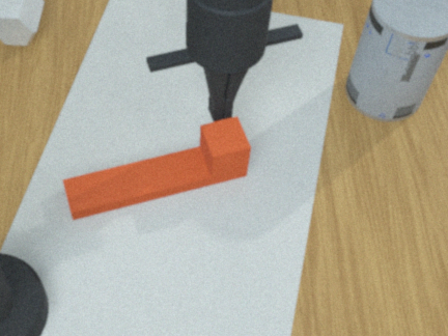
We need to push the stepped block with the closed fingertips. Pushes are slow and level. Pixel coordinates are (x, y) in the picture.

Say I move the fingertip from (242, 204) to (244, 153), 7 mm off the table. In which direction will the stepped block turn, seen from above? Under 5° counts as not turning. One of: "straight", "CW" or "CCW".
CCW
